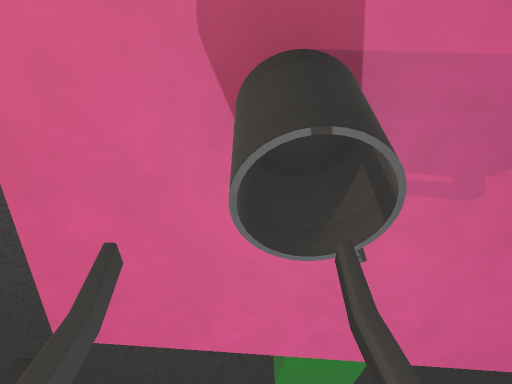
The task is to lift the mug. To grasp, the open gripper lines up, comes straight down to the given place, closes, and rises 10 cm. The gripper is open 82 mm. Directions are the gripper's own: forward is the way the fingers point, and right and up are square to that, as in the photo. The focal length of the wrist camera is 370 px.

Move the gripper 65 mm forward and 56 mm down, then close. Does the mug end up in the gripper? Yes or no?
No

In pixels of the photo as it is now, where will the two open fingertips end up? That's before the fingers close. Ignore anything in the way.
(171, 233) and (305, 232)

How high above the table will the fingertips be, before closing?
55 mm

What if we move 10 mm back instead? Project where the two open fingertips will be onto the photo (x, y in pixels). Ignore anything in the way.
(112, 274) and (341, 272)

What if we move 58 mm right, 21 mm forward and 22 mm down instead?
(269, 248) and (447, 246)

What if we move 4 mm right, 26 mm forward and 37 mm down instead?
(159, 263) and (324, 261)

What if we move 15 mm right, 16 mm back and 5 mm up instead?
(147, 280) and (390, 278)

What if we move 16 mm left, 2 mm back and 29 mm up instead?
(48, 200) and (301, 198)

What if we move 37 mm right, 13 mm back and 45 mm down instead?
(223, 344) and (414, 342)

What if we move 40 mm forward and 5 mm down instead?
(145, 195) and (320, 193)

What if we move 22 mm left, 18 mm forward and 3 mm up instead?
(77, 216) and (277, 214)
